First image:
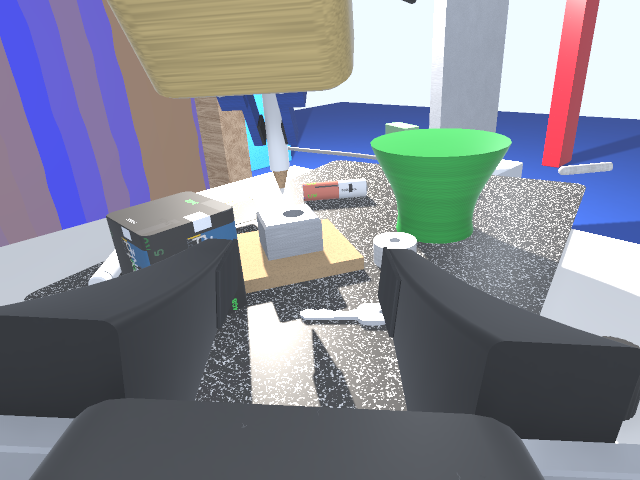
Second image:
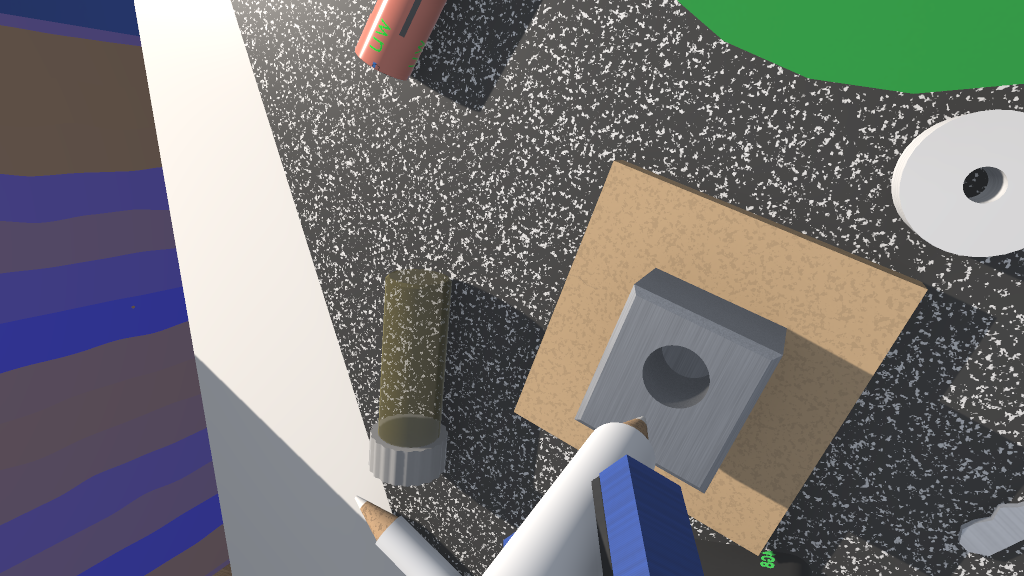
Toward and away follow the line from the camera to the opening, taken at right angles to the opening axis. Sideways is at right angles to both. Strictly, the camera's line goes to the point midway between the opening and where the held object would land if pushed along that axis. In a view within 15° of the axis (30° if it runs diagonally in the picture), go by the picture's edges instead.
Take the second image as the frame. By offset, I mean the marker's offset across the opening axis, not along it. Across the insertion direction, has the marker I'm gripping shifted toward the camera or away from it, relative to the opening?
It has shifted away from the camera.

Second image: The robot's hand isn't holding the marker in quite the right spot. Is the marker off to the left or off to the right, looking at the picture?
It's off to the left.

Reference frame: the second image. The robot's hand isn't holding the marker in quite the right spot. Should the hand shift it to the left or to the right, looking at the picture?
It should shift it to the right.

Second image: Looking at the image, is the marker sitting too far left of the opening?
Yes
